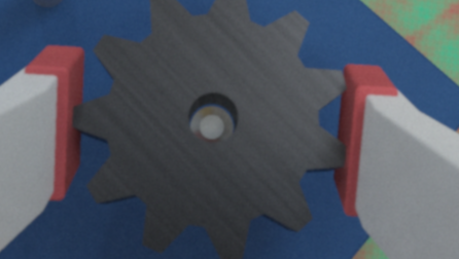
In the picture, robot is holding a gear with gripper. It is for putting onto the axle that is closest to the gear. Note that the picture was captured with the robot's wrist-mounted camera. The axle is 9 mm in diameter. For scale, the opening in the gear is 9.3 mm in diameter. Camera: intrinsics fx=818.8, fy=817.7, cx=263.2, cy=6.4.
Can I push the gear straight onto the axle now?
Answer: Yes. It's lined up and straight, so push it straight on.
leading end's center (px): (211, 126)
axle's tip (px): (211, 126)
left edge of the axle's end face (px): (199, 126)
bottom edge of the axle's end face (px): (211, 138)
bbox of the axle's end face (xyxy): [199, 114, 223, 138]
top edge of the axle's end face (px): (212, 114)
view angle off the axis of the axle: 5 degrees
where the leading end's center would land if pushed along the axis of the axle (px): (211, 126)
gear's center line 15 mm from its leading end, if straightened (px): (212, 120)
